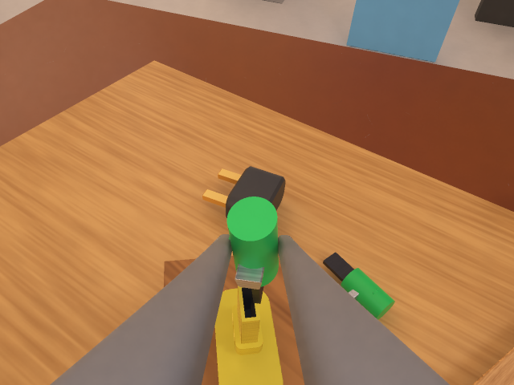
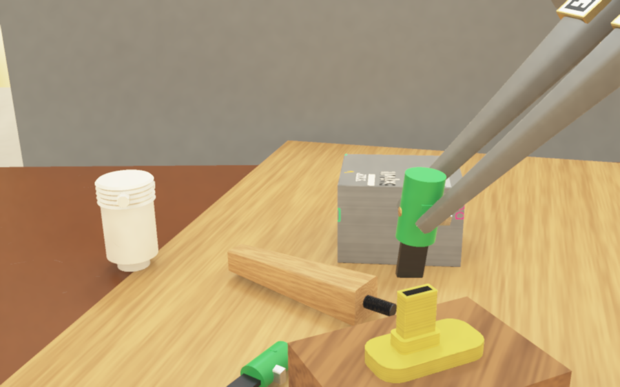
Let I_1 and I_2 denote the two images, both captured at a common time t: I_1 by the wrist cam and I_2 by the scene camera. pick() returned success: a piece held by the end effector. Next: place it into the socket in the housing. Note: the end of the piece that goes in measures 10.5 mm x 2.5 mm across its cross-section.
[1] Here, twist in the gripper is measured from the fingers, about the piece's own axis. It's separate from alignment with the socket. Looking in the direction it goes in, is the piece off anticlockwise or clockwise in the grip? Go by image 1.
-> clockwise

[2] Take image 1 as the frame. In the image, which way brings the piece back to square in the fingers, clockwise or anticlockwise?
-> anticlockwise

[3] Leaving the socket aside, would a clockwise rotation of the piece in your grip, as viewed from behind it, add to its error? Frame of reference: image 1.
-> Yes

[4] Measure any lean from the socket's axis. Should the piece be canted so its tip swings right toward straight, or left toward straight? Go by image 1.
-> Left

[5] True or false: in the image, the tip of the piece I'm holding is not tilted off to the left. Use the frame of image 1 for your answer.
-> True

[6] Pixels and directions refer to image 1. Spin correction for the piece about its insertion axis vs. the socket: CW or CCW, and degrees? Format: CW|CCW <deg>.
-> CCW 18

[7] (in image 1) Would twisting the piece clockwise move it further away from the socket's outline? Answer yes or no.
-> Yes

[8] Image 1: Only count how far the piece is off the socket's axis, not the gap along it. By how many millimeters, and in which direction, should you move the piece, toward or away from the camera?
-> 2 mm toward the camera

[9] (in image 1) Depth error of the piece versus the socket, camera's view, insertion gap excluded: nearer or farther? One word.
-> farther

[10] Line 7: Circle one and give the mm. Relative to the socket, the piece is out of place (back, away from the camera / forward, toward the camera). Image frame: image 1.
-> Back, away from the camera, 2 mm

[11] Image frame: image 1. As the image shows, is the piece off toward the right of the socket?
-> Yes

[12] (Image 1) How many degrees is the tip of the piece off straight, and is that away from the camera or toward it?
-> 4°, away from the camera

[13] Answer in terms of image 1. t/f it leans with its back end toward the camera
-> true
